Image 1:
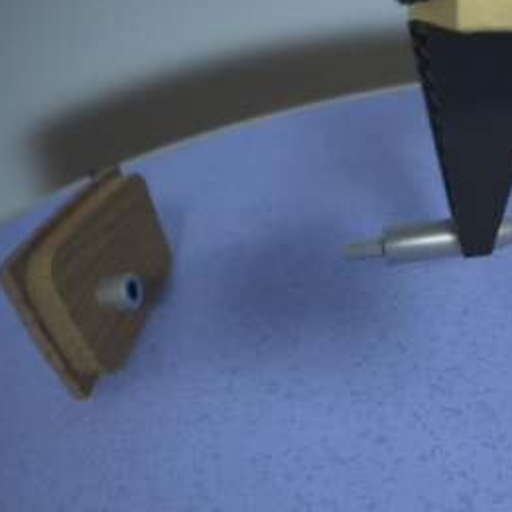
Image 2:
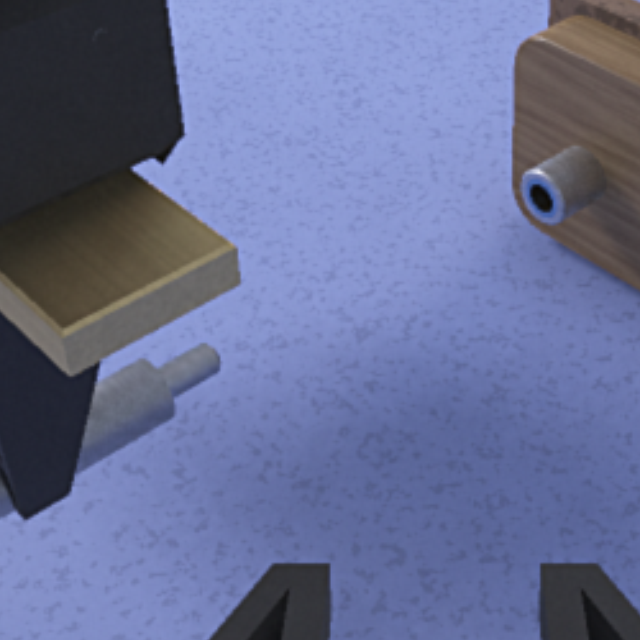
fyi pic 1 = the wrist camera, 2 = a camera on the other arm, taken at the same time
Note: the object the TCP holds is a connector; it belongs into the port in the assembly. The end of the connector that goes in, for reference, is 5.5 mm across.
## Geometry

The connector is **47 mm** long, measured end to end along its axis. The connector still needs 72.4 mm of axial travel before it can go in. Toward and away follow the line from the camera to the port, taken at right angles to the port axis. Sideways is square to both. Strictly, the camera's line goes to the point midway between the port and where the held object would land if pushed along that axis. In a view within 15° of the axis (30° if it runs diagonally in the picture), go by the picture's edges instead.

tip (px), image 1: (344, 251)
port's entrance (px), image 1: (133, 290)
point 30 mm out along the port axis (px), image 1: (211, 277)
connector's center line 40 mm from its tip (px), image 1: (490, 232)
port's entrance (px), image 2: (541, 198)
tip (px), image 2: (213, 355)
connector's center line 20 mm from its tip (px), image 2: (105, 417)
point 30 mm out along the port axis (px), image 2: (423, 267)
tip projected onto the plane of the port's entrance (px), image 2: (529, 176)
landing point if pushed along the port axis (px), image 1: (124, 287)

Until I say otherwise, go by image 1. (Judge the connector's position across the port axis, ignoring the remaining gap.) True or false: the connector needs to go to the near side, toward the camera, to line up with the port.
False

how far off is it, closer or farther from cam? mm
closer, 5 mm

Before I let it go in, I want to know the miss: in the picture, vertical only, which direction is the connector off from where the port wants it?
Up
